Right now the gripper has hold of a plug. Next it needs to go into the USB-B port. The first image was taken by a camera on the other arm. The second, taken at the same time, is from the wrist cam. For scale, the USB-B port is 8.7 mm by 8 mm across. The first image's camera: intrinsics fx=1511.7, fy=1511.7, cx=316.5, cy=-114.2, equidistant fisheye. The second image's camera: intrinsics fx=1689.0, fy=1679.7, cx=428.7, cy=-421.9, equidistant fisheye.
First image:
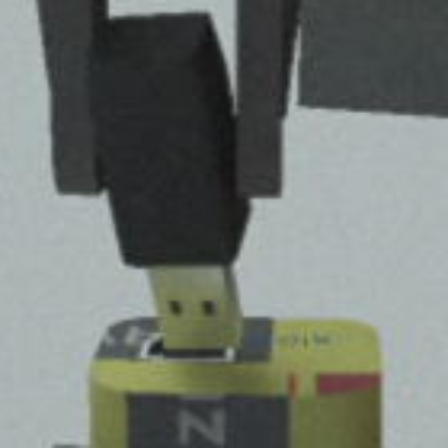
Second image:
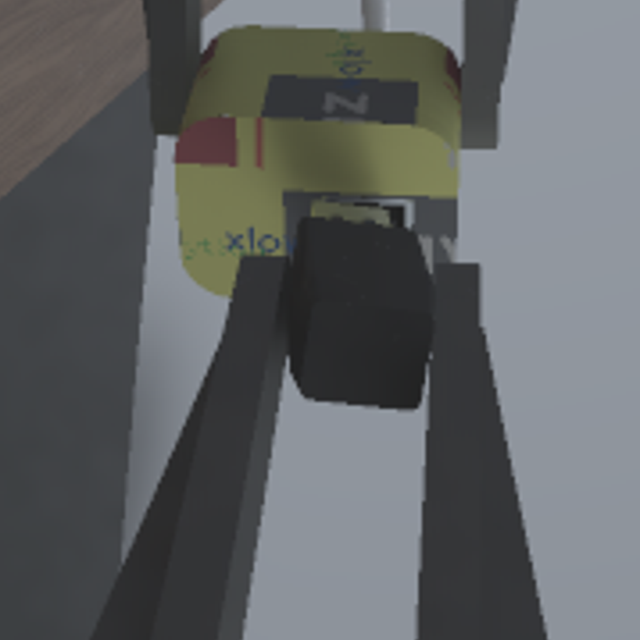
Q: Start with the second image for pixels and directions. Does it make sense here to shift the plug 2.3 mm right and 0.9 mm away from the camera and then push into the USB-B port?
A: No. Tilt the plug's back end 5° left and 20° away from the camera, pivoting on its tip. Turn it 8° counterclockwise, as seen from its back end. Then make that move, and guide it straight in.
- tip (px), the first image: [207, 329]
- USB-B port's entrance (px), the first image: [188, 346]
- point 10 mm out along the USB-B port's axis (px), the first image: [187, 259]
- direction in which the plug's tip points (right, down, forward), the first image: [0.12, 0.93, 0.35]
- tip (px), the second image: [345, 235]
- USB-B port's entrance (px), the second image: [366, 231]
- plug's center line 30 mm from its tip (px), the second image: [362, 333]
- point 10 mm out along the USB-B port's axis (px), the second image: [360, 286]
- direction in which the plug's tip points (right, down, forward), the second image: [-0.10, 0.08, 0.99]
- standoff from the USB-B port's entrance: 2.4 mm
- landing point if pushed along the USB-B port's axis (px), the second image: [346, 222]
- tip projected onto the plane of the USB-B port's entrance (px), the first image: [207, 350]
